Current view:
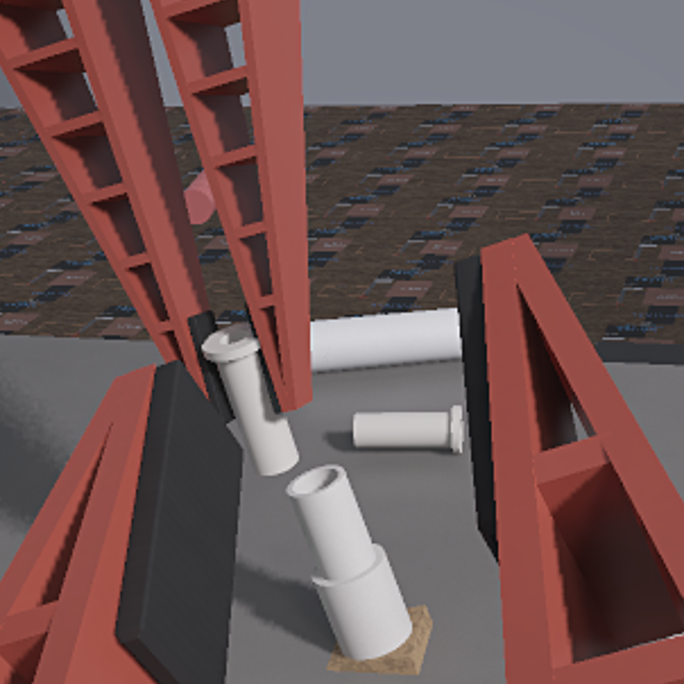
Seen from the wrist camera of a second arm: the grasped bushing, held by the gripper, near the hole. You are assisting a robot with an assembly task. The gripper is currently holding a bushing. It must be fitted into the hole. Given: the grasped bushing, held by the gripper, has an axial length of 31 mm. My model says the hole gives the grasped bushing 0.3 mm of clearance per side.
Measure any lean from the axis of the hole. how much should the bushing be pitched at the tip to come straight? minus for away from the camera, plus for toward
+4.7°
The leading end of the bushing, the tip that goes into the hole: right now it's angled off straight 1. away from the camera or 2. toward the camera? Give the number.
1
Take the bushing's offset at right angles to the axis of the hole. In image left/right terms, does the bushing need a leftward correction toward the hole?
No
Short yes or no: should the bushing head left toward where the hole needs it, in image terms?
No
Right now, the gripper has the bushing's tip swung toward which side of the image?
Left
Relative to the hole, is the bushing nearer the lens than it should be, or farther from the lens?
Farther
